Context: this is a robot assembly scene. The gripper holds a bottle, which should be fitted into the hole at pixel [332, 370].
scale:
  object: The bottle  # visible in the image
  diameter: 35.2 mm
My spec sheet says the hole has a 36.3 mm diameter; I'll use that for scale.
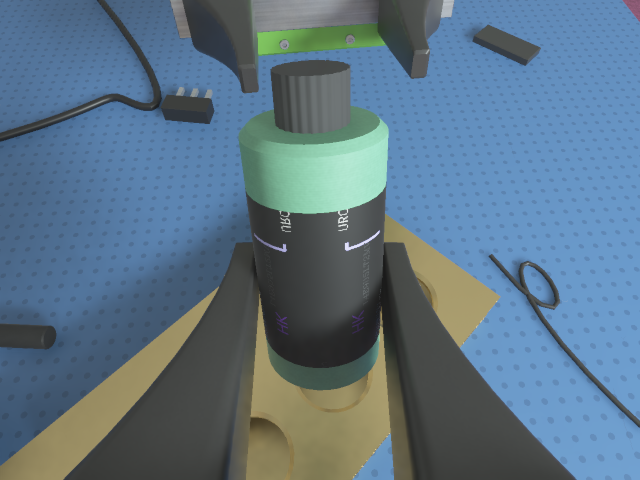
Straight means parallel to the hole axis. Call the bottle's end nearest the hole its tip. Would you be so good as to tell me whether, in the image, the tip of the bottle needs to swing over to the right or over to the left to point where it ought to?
It needs to swing 2° over to the left.
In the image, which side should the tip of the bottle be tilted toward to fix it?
Left
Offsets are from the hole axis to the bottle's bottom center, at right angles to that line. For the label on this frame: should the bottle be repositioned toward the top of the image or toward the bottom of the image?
Top
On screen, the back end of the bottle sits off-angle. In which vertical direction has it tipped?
Up
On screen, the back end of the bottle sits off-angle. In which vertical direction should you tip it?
Down
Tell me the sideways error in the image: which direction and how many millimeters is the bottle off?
Left, 5 mm
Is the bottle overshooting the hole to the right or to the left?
left
